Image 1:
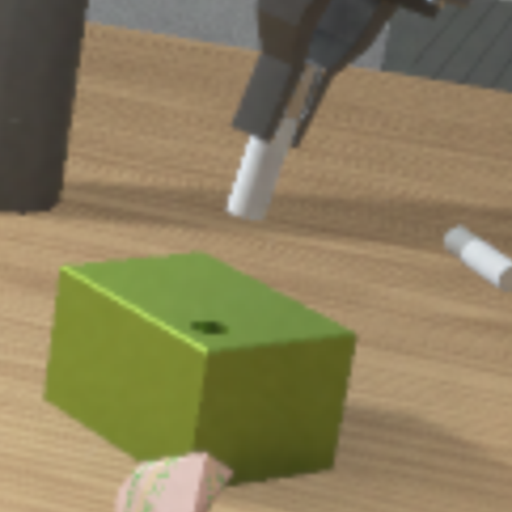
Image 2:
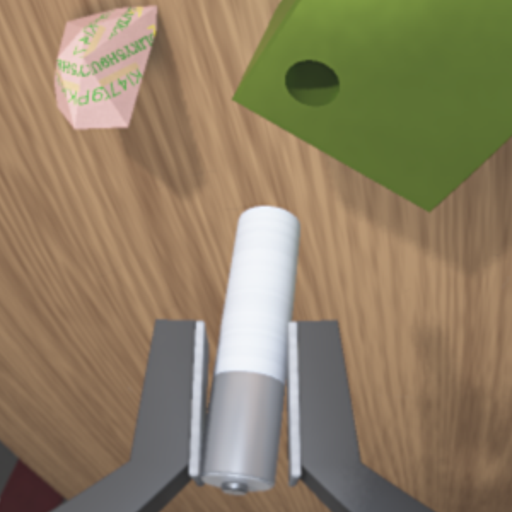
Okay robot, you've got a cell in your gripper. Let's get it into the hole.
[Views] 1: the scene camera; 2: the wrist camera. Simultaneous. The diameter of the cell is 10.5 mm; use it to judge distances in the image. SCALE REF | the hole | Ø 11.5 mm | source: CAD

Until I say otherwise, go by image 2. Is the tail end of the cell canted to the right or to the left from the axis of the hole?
right

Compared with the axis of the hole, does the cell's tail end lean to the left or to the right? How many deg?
9.3° right

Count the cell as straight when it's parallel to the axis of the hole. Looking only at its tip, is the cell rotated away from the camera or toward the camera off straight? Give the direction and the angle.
Toward the camera, 5.0°

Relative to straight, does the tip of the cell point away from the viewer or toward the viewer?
toward

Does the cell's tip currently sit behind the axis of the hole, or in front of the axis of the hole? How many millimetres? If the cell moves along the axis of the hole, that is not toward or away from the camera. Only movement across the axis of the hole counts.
5.1 mm behind
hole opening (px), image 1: (210, 328)
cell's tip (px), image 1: (245, 214)
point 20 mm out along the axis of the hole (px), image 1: (221, 259)
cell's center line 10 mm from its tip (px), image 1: (257, 179)
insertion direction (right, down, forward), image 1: [-0.08, 0.90, 0.43]
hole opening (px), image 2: (312, 83)
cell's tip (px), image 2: (269, 223)
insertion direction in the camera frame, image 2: [0.25, -0.57, 0.78]
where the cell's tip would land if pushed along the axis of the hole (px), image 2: (309, 103)
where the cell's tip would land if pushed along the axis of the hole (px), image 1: (226, 333)
